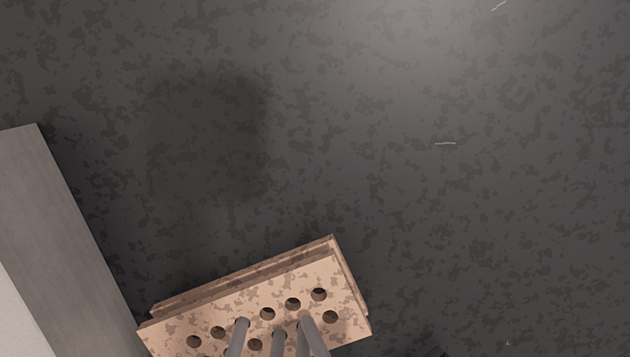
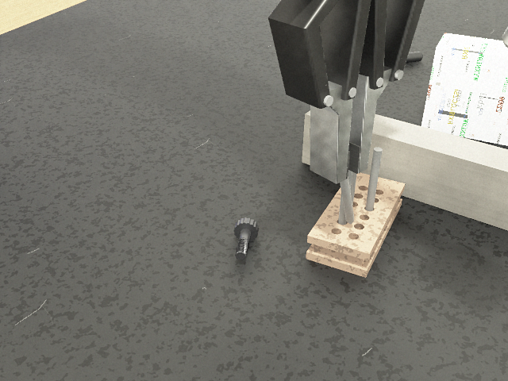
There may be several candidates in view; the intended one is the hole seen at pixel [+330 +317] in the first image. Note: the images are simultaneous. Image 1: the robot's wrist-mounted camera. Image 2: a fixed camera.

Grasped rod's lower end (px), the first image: [304, 316]
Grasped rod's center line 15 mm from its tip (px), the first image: [317, 344]
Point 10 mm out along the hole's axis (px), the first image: [330, 335]
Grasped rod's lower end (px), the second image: [350, 222]
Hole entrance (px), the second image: [336, 231]
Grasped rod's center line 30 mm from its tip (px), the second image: [344, 185]
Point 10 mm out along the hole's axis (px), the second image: [338, 216]
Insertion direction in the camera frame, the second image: [-0.01, 0.84, 0.55]
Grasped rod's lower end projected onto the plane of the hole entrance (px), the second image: [350, 227]
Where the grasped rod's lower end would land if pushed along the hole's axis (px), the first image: [305, 311]
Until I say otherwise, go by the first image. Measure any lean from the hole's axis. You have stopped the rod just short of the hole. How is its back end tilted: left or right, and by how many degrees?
Right, 17.6°
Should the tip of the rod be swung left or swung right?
It should be swung right.
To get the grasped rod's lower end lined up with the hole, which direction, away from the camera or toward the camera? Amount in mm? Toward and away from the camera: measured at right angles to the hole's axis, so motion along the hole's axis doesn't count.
Away, 2.2 mm
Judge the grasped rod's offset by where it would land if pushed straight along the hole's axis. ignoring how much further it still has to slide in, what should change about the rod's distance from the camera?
make it farther
